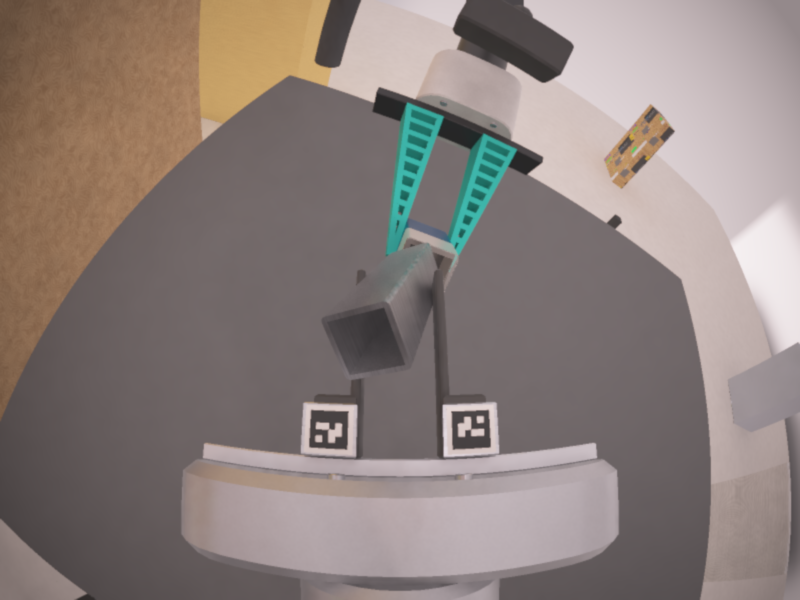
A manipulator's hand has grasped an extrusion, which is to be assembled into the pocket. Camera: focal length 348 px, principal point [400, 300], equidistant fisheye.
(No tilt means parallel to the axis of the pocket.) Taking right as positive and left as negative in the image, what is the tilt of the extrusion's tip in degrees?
11°

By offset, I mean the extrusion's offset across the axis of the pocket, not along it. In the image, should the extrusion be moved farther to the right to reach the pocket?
Yes

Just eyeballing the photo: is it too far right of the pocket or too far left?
It's too far left.

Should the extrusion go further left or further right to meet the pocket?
right

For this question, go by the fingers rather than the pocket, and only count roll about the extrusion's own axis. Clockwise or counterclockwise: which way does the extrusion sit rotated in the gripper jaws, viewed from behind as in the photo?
Counterclockwise

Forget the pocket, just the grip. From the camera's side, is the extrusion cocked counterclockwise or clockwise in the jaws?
counterclockwise

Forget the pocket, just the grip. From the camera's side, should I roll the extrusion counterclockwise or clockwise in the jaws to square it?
clockwise

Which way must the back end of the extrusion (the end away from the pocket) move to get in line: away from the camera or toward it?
Away from the camera

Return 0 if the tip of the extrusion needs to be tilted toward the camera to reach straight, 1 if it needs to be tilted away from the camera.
0

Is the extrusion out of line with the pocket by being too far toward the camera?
Yes

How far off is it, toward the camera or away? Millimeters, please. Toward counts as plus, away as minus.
+4 mm
